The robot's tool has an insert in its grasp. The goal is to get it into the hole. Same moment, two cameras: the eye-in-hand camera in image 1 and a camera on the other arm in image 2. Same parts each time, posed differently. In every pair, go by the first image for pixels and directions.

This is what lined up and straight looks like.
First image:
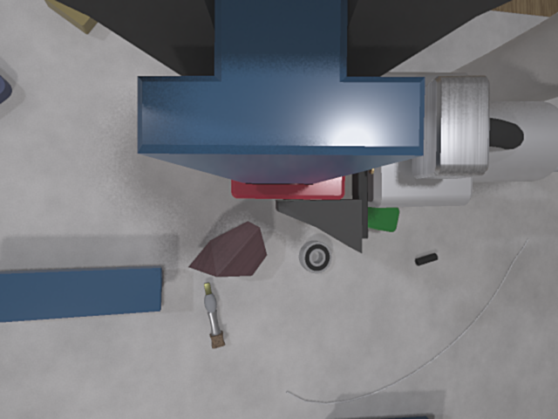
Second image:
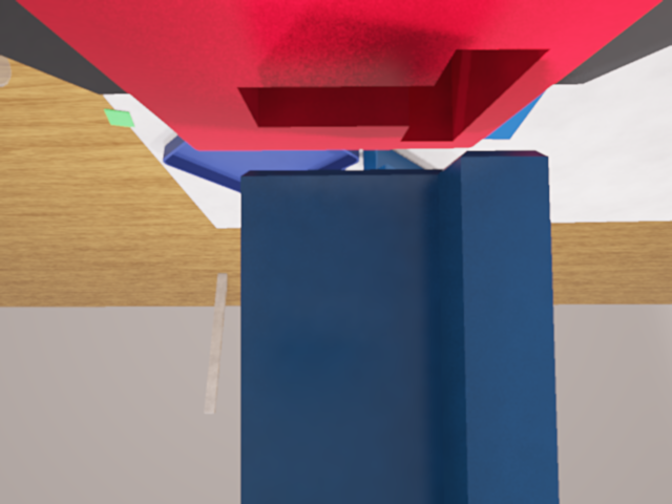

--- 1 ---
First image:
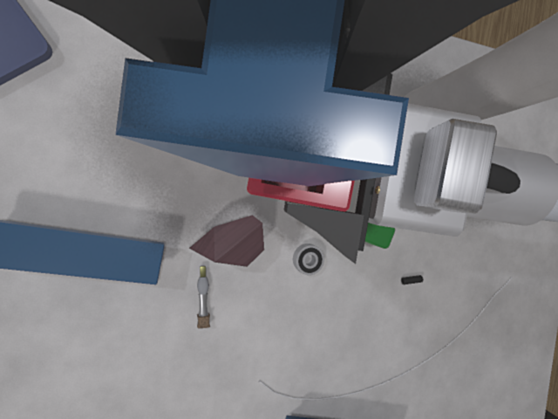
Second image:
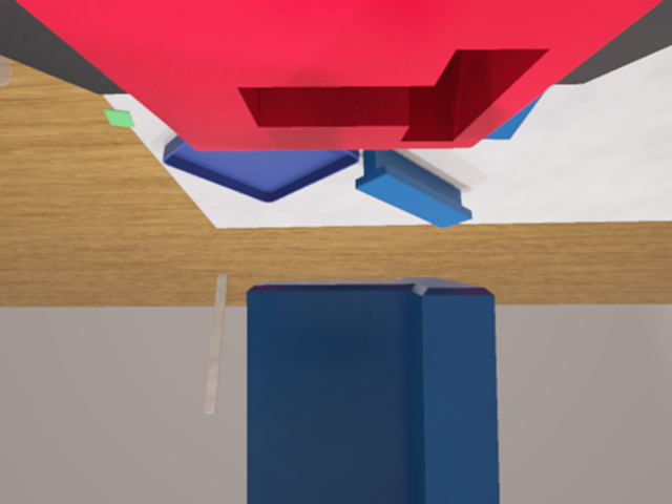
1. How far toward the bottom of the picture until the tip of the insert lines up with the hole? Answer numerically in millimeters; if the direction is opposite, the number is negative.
4
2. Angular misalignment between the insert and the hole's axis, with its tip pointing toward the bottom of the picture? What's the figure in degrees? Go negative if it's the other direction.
0.0
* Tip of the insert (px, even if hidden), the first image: (278, 145)

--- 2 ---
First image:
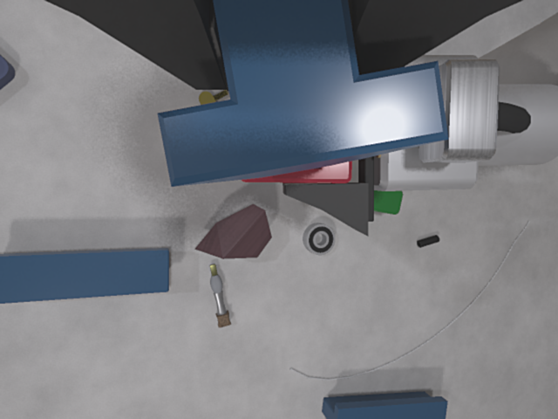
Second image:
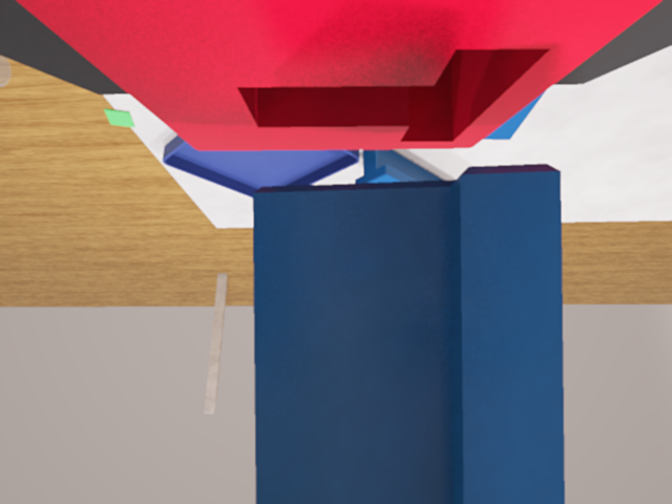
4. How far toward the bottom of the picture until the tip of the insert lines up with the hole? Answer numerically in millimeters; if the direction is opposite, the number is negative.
-3
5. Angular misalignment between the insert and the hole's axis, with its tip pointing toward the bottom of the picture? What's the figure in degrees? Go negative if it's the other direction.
-0.1
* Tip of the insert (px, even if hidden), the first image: (290, 136)
